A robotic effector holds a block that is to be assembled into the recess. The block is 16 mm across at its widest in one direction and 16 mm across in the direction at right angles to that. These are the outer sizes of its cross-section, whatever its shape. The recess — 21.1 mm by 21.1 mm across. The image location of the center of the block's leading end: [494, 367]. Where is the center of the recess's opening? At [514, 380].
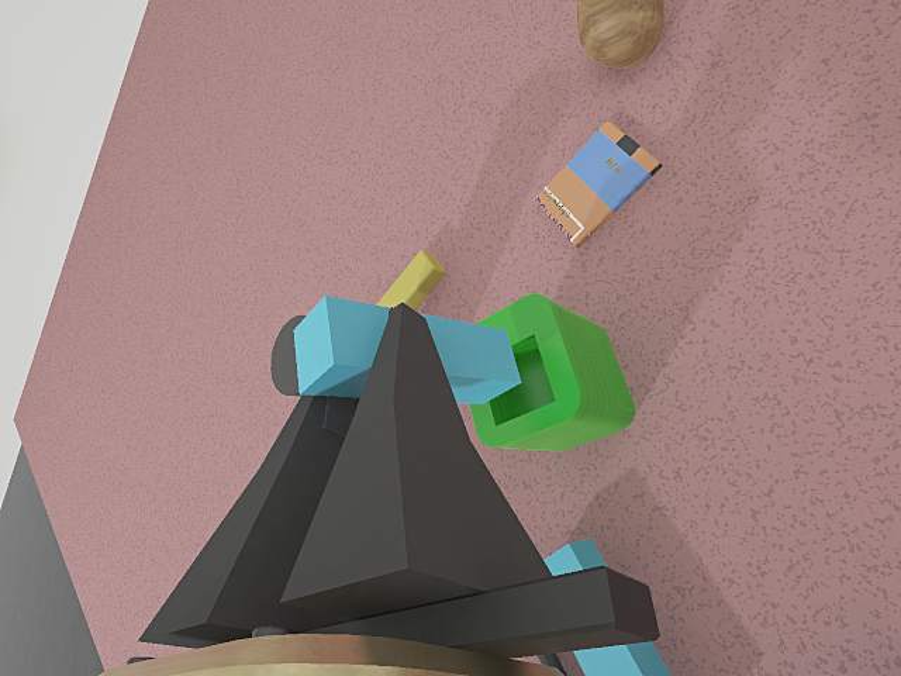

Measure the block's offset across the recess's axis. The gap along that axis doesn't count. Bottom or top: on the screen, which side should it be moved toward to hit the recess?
bottom
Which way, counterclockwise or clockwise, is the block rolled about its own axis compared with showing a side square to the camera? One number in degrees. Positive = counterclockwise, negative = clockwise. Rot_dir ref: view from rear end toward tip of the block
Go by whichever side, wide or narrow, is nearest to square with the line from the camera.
29
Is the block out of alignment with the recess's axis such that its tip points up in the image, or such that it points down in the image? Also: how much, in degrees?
Up, 6°
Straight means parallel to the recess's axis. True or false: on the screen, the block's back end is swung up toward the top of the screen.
False
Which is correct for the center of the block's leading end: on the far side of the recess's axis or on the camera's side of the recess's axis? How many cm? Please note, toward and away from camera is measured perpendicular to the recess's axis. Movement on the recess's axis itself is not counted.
Far side, 0.11 cm
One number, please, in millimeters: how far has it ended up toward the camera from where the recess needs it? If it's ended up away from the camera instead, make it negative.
-1.1 mm
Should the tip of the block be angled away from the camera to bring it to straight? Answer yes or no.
yes
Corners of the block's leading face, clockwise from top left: [469, 354], [506, 329], [521, 382], [482, 404]
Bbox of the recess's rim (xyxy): [478, 333, 555, 426]
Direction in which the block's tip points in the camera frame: [0.76, 0.12, 0.64]
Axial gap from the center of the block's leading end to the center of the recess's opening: 1.01 cm
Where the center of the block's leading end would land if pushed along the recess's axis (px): [513, 372]
